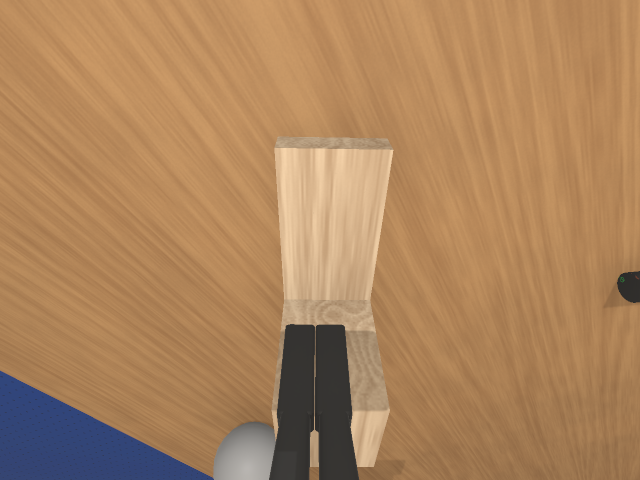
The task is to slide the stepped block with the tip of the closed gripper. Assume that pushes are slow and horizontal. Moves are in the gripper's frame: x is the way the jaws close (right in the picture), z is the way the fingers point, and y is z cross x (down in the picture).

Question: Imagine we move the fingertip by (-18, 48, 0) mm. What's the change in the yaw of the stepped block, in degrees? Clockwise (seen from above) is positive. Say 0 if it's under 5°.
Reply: -11

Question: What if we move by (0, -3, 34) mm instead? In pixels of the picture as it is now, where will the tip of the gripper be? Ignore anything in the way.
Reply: (315, 259)

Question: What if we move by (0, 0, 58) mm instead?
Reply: (315, 231)
